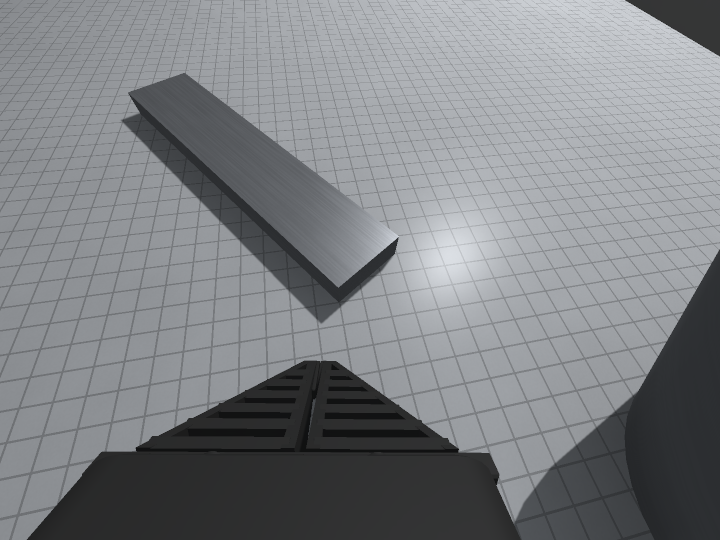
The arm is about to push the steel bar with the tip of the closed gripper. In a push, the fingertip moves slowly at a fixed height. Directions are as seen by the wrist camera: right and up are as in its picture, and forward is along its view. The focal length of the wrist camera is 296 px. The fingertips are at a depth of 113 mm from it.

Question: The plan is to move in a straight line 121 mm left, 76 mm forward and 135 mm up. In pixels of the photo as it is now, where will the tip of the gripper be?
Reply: (147, 115)

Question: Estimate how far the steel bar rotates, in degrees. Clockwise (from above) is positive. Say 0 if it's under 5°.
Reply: 0
